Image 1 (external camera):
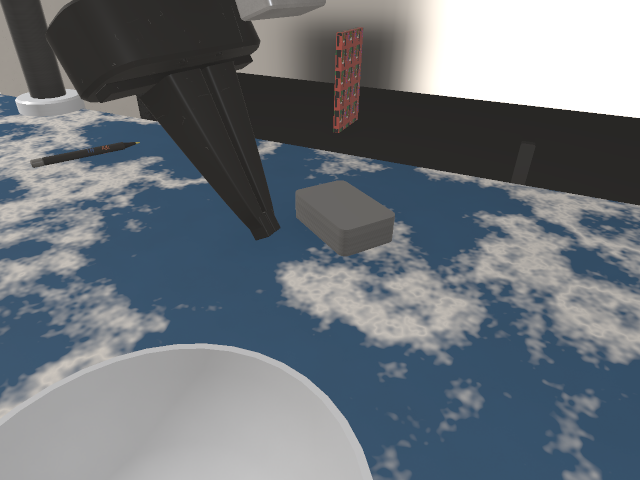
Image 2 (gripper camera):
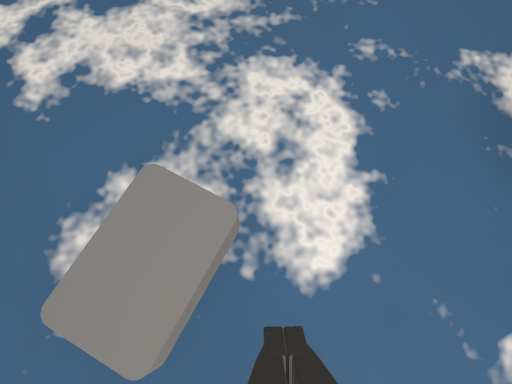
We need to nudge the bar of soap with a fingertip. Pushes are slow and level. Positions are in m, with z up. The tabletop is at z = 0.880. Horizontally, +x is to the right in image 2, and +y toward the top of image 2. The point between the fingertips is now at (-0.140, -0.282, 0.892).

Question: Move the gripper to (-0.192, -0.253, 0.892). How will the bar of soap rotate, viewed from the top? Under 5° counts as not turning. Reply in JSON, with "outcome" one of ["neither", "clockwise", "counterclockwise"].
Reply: {"outcome": "neither"}

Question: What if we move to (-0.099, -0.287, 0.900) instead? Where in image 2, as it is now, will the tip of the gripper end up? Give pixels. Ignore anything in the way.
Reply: (387, 358)
